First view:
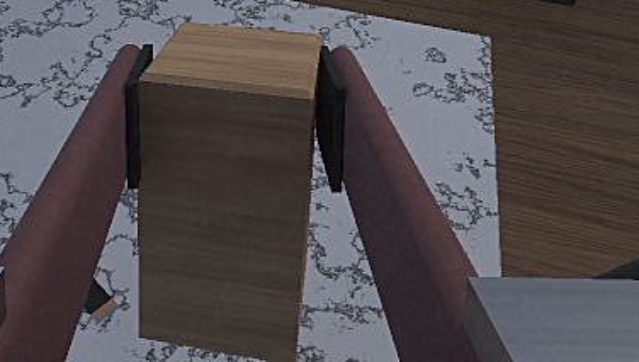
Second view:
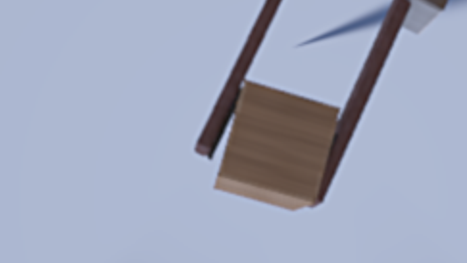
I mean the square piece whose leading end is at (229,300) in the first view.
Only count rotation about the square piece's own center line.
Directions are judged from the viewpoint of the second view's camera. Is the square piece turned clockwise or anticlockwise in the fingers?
Anticlockwise
